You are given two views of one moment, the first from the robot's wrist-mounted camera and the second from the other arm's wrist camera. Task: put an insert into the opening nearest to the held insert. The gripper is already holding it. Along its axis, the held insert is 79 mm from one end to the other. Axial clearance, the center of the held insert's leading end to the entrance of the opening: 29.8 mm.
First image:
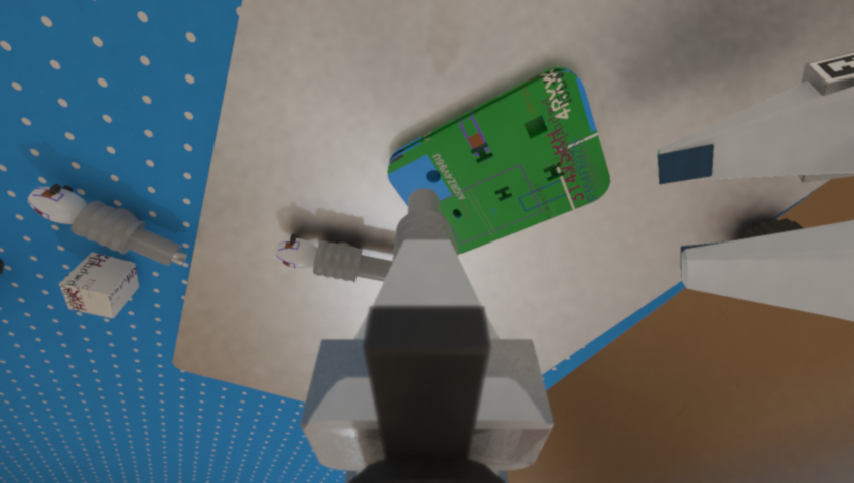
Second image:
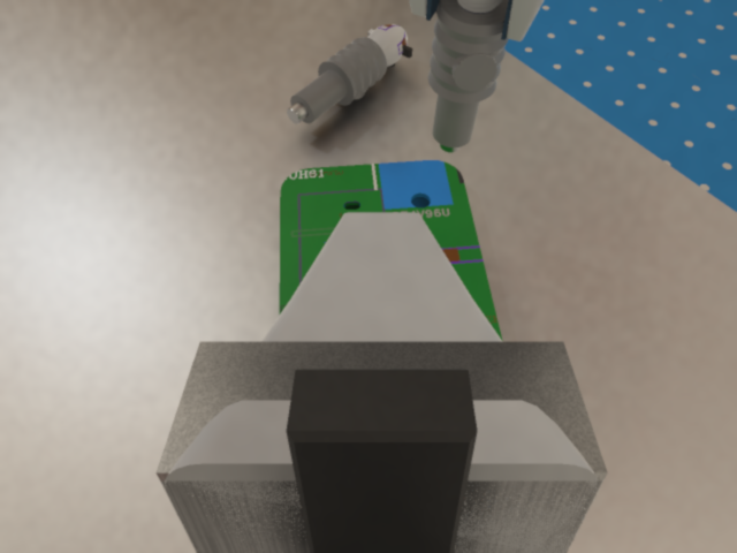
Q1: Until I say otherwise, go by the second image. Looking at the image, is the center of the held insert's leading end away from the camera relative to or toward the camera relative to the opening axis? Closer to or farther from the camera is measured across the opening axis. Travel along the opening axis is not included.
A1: away
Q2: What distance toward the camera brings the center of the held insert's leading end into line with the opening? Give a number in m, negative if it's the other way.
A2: 0.002
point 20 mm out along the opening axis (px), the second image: (423, 165)
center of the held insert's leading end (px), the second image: (449, 145)
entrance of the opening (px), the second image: (420, 200)
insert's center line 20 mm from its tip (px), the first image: (423, 220)
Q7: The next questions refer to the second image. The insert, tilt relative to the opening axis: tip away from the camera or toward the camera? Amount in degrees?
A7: away, 2°
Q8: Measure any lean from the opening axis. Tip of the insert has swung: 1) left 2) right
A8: 1
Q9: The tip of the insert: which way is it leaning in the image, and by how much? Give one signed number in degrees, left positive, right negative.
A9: 2°
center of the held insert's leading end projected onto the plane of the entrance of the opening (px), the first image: (425, 163)
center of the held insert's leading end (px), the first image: (424, 195)
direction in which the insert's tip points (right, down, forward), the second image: [-0.03, 0.53, 0.85]
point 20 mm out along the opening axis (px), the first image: (433, 197)
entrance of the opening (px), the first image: (433, 176)
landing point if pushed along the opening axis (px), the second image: (442, 199)
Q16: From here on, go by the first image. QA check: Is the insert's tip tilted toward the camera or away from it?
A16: The tip is tilted 2° away from the camera.
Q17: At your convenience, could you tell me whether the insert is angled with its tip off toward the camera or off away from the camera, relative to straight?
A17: Away
